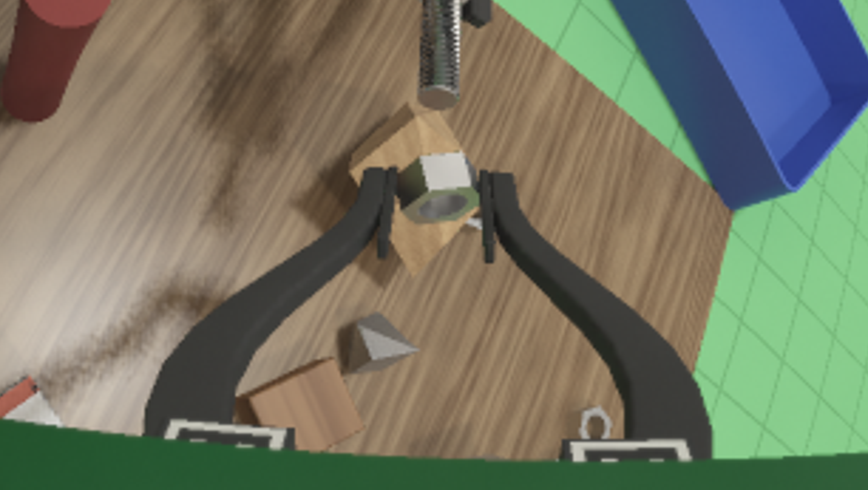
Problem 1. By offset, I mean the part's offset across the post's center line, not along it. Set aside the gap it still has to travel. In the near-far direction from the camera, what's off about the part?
It's too near the camera.
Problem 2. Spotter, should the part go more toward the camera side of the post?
No
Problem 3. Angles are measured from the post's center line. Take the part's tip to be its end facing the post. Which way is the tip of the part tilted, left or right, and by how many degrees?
Left, 14 degrees
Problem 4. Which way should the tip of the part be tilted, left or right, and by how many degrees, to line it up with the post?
Right, 14 degrees
